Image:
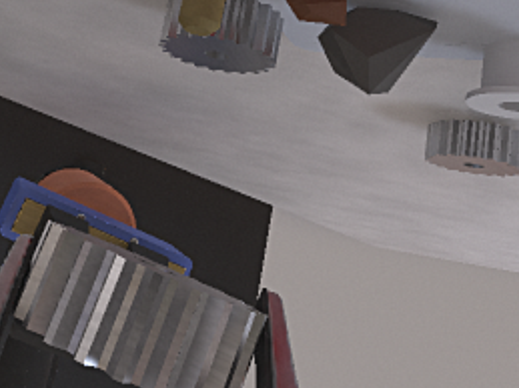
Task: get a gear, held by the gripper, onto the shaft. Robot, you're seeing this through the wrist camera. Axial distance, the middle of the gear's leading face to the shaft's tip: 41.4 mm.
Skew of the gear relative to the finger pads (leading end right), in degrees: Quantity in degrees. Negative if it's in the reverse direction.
10
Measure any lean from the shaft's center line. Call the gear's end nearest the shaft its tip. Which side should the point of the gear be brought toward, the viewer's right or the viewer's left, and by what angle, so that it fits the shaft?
The viewer's left, 10°
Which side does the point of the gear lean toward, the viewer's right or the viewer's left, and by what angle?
The viewer's right, 10°
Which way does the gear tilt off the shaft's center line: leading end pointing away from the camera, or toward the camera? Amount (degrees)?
toward, 1 degree
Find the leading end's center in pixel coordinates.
(155, 266)
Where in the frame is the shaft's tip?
(197, 31)
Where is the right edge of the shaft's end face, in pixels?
(210, 33)
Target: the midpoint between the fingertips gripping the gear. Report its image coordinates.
(146, 272)
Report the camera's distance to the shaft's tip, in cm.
12.5 cm
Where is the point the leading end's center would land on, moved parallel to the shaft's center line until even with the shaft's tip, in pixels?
(202, 38)
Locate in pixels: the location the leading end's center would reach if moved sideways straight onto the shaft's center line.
(148, 265)
